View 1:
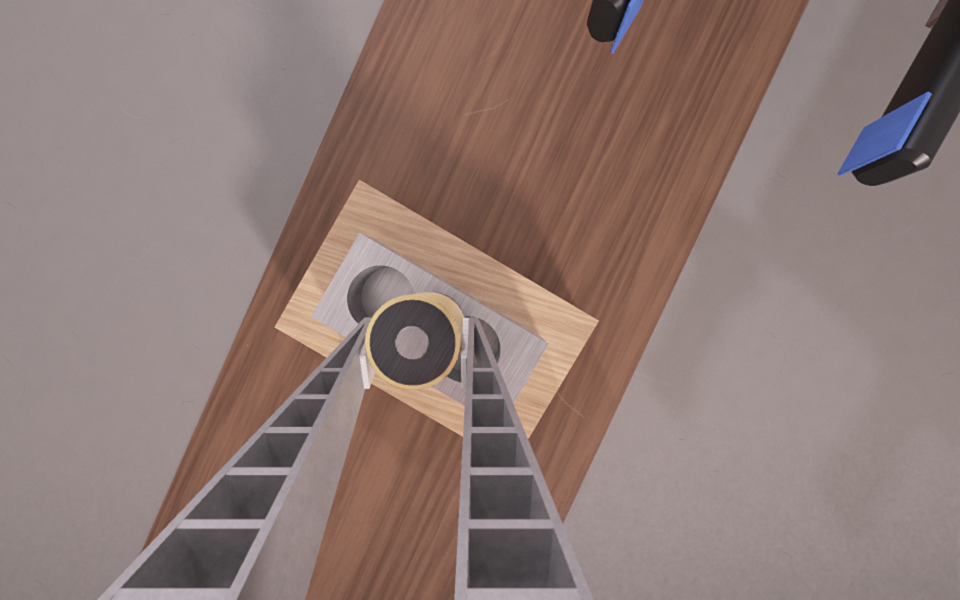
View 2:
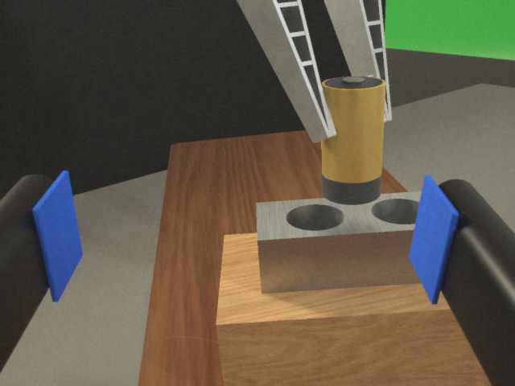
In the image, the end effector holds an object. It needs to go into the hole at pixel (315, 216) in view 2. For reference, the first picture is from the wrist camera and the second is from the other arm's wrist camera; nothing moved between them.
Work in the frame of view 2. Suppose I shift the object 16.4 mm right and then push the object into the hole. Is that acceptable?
Not yet. That move goes the wrong way. Shift the object 16.4 mm left. Then push it straight in.
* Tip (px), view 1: (432, 326)
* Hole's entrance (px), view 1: (466, 349)
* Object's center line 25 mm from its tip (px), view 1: (424, 333)
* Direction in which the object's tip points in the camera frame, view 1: [0.01, -0.03, 1.00]
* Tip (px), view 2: (350, 193)
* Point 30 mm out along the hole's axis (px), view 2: (313, 156)
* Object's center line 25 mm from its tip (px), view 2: (352, 140)
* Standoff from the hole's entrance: 12.1 mm
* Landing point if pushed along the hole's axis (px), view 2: (350, 217)
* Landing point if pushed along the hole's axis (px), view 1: (435, 323)
